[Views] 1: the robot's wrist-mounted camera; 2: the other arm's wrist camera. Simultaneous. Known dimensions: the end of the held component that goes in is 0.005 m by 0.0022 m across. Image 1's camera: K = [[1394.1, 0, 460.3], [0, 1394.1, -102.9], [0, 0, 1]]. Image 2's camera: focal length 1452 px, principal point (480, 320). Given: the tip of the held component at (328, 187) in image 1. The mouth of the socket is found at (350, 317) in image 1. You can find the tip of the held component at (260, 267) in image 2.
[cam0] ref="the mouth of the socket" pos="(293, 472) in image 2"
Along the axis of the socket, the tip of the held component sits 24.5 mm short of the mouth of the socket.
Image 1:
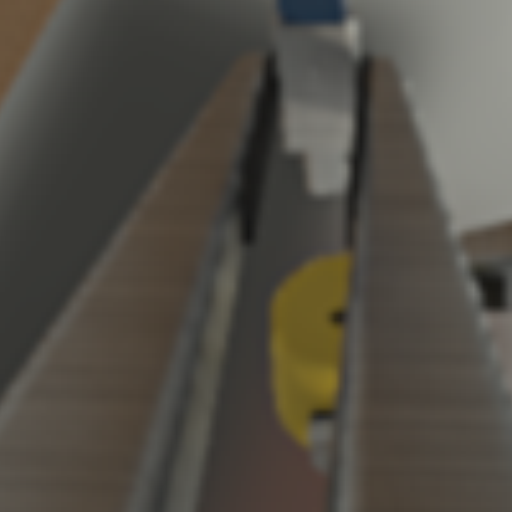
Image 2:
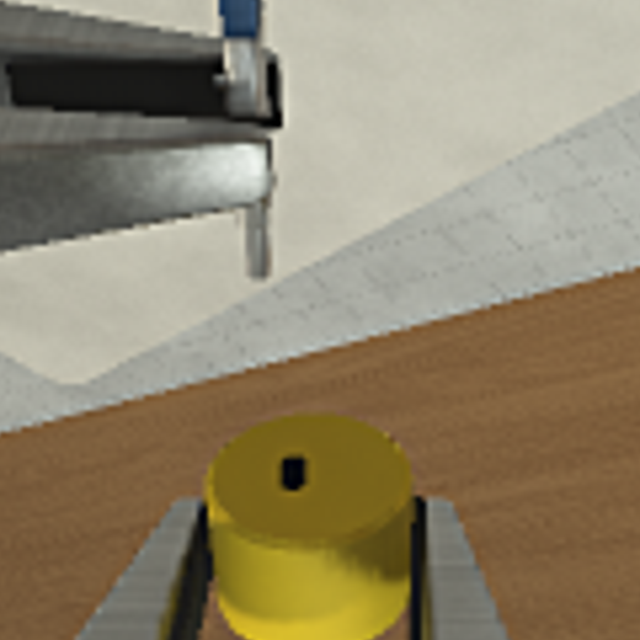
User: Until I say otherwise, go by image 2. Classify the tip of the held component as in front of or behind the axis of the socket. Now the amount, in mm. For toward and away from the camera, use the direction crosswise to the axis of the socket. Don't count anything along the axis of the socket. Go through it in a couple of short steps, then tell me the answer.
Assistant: Image 2: tip at (260, 267), socket at (293, 472)
Image 1: tip at (328, 187), socket at (350, 317)
Let g be the gap along the axis, d the offset away from image 2's camera, and s the offset to the right in image 2
s ≈ -1.9 mm
In image 2 it looks 20.0 mm out along the axis: 0.75 g + 0.66 d + 0.01 s = 20.0
In image 1 it looks -2.3 mm across the axis (right is positive): -1.0 d - 0.02 s = -2.3
Solving: g = 24.6 mm, d = 2.3 mm
Answer: Behind, 2.3 mm

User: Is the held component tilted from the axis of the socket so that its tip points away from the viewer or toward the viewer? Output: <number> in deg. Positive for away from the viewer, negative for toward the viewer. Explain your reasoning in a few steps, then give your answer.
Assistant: If it were straight, the held component would be seen about 57° from end-on
It's seen about 59° from end-on
Its tail end leans 59 - 57 = 2° away from the viewer, so its tip points toward the viewer
Answer: -2

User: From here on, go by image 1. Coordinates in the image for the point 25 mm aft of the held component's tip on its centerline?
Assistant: (313, 19)

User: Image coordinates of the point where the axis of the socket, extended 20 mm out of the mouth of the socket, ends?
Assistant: (347, 203)

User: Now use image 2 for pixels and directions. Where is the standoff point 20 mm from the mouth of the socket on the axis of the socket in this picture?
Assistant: (283, 318)

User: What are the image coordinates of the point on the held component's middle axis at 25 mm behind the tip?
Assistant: (243, 23)

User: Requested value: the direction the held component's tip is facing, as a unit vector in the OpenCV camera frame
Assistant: [-0.02, 0.84, 0.54]

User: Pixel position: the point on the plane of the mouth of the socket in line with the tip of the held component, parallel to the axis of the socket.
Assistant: (274, 460)

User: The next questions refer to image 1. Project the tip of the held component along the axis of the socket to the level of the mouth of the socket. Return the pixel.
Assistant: (333, 330)

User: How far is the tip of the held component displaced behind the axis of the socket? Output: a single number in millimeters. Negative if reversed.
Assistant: -2.0
